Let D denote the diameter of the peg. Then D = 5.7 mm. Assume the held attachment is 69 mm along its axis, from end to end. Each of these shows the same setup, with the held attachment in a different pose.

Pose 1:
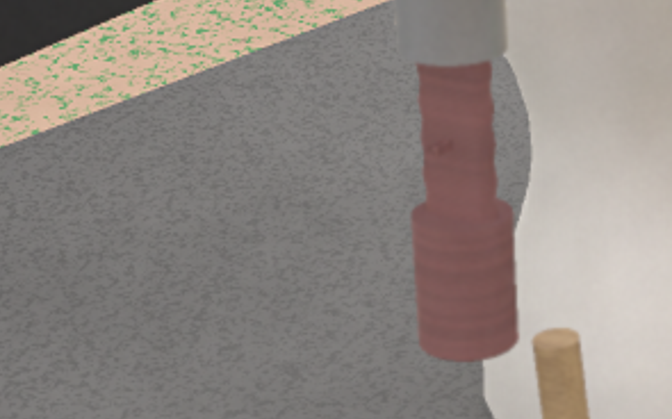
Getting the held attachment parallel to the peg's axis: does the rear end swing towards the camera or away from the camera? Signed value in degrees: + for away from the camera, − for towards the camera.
-1.9
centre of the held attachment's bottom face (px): (469, 341)
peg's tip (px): (555, 338)
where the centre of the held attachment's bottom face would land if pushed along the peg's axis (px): (470, 350)
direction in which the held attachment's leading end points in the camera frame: [-0.02, 0.91, 0.41]

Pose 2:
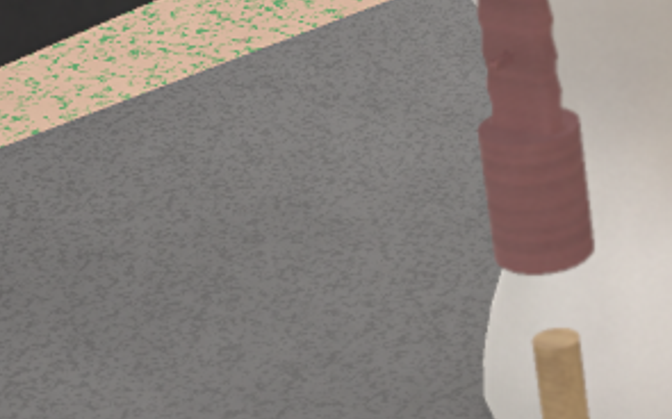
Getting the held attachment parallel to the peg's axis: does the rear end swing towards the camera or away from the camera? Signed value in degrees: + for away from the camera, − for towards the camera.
0.0
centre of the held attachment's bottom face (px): (545, 254)
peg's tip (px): (555, 338)
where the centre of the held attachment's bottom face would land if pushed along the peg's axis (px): (555, 338)
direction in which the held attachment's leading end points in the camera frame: [0.05, 0.89, 0.45]

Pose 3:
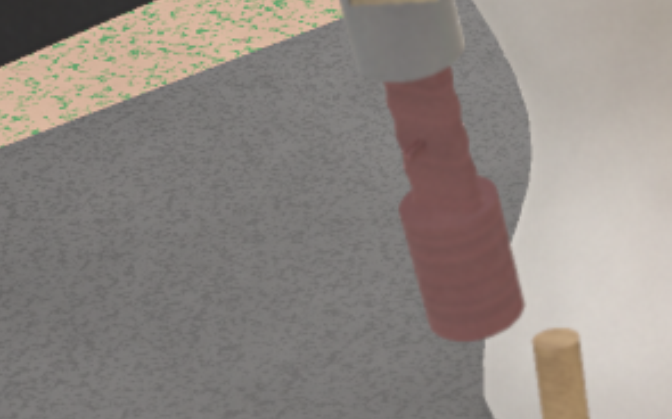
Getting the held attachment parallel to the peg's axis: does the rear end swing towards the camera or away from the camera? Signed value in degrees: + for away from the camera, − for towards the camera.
8.1
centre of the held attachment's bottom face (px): (477, 314)
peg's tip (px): (555, 338)
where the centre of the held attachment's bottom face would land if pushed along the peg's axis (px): (478, 322)
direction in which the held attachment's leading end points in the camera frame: [0.11, 0.81, 0.58]

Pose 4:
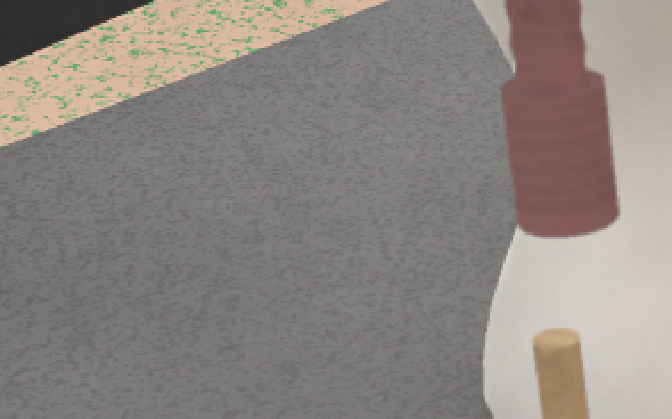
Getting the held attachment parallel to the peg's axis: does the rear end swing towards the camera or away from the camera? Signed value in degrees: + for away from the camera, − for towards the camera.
-5.4
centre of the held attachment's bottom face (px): (569, 221)
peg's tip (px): (555, 338)
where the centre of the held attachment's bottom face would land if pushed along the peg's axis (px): (585, 357)
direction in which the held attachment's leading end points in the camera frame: [0.07, 0.93, 0.37]
